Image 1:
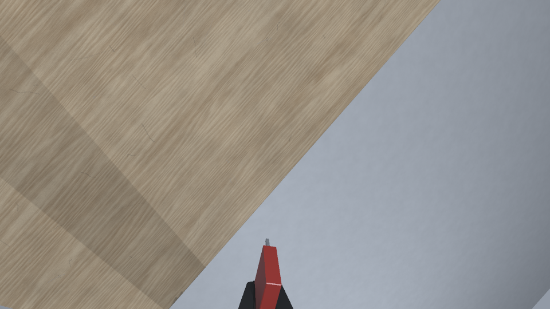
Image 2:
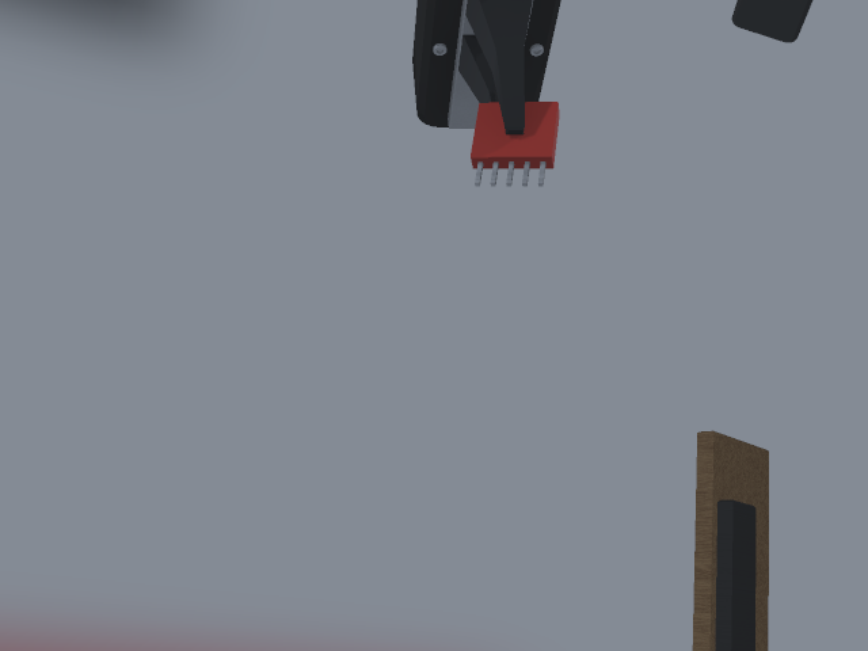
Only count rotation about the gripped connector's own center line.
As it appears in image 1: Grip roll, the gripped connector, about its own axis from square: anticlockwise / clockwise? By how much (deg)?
clockwise, 14°

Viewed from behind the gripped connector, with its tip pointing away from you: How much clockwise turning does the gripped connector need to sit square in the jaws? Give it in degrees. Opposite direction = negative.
-14
